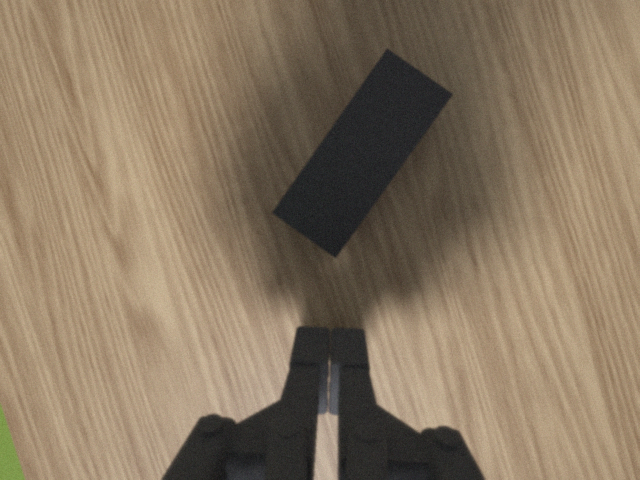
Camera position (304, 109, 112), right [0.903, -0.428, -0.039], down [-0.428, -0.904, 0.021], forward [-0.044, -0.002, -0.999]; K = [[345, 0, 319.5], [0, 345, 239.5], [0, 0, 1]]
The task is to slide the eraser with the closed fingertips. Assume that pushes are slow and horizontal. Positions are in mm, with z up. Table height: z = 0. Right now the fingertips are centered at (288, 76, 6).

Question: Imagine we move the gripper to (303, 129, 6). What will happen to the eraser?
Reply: It slides, and turns clockwise by about 25° (seen from above).
